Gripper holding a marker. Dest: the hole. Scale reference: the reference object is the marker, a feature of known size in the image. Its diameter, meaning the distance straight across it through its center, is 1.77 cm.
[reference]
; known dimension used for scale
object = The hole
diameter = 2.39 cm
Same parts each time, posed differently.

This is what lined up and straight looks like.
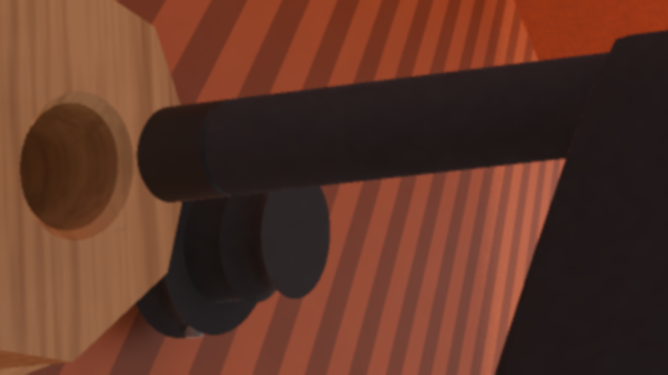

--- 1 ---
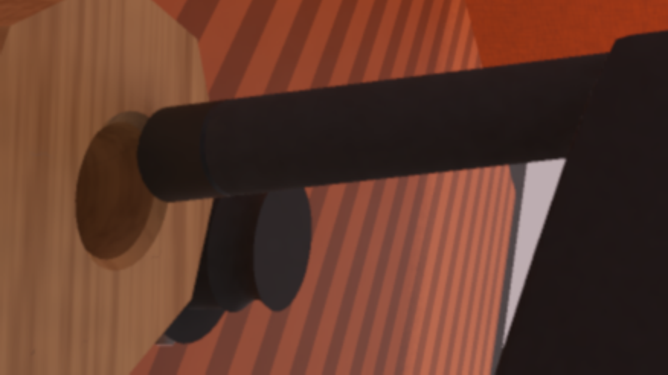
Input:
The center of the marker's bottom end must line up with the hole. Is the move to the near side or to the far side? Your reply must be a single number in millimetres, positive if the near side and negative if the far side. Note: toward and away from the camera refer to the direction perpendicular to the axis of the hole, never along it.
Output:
7.1
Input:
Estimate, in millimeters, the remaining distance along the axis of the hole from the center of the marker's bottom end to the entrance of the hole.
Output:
2.6 mm

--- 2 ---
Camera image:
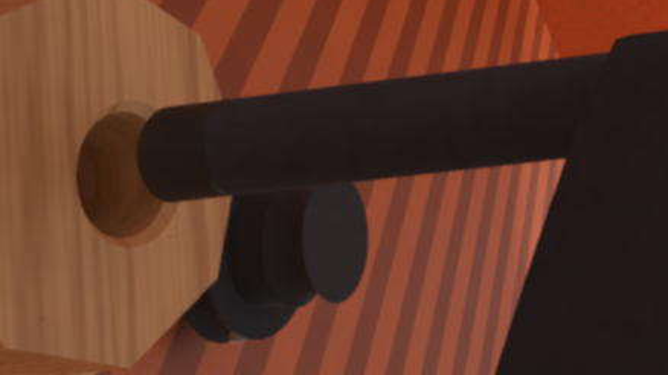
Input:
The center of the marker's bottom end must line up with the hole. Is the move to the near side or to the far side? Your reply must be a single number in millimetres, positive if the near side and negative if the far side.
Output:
-2.9
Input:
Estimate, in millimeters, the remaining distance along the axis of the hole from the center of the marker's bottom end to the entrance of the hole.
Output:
9.3 mm
